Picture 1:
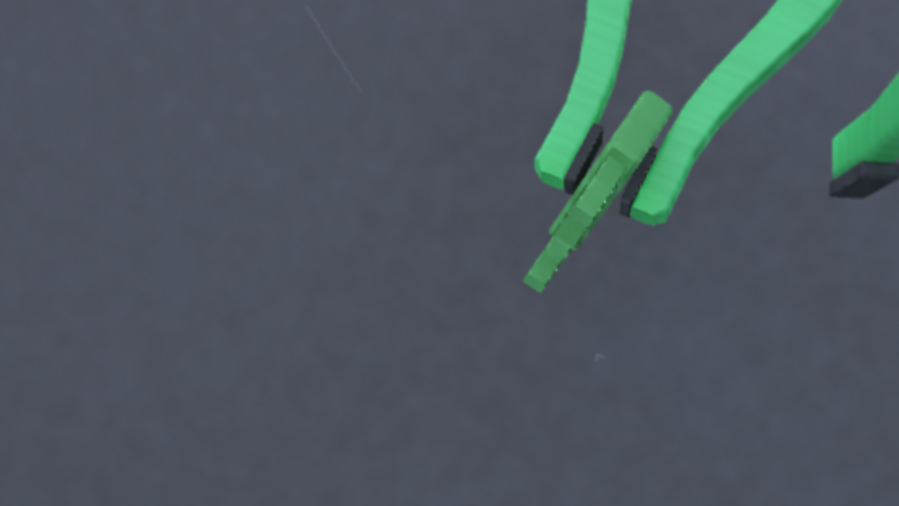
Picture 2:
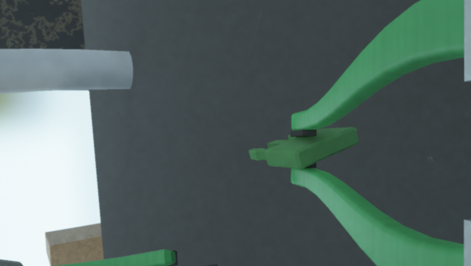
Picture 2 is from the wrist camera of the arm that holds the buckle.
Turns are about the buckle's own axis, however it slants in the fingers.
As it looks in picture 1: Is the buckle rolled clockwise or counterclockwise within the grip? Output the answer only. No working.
clockwise

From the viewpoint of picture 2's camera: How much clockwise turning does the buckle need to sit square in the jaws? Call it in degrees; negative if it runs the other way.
18

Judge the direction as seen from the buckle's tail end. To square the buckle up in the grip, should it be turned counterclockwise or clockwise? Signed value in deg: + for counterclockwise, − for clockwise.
-18

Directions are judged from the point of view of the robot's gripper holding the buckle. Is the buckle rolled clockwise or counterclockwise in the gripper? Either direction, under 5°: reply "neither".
counterclockwise
